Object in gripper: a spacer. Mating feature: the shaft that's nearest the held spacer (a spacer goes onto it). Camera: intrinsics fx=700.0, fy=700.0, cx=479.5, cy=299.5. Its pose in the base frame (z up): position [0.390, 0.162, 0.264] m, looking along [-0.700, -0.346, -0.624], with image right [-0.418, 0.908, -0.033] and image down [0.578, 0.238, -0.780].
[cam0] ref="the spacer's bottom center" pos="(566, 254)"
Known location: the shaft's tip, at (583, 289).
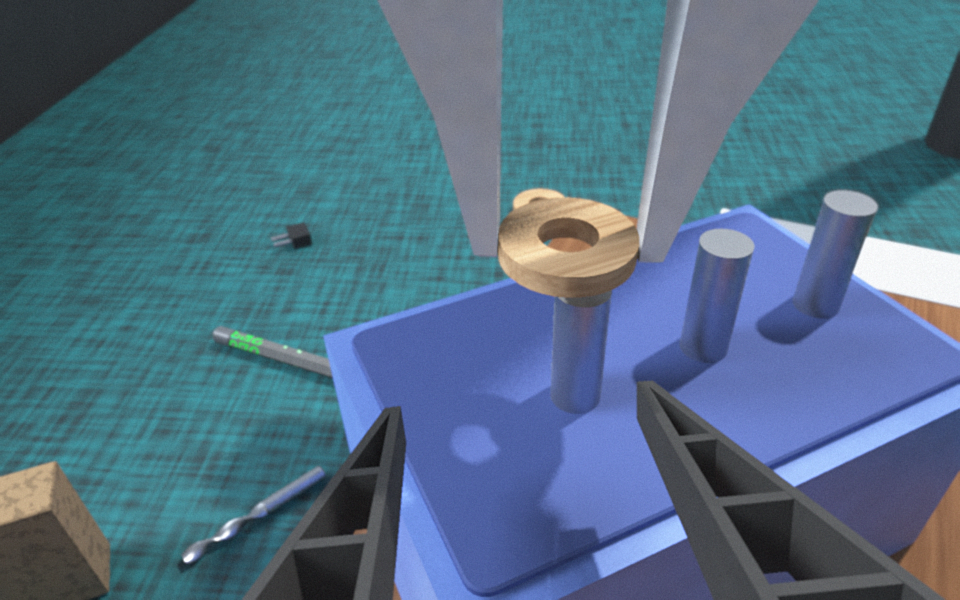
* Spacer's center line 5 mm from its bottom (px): (567, 239)
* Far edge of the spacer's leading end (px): (569, 217)
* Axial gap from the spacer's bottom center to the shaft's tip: 0.0119 m
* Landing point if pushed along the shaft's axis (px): (564, 289)
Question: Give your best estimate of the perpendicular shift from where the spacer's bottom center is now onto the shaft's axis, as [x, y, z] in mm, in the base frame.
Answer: [-1.8, 4.9, 0.0]
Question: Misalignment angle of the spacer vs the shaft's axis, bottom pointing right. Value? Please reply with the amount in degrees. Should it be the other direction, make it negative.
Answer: -1
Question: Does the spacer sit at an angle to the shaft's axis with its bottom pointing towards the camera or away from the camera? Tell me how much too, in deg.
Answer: 1° away
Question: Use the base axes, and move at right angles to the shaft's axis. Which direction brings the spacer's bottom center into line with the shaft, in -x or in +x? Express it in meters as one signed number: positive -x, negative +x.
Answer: 0.0018
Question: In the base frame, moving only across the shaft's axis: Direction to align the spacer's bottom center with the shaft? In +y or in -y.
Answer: +y
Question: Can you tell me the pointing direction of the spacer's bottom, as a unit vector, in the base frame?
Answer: [-0.01, -0.03, -1.00]
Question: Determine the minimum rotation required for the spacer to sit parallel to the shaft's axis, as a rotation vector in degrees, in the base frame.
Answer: [1, 0, 0]
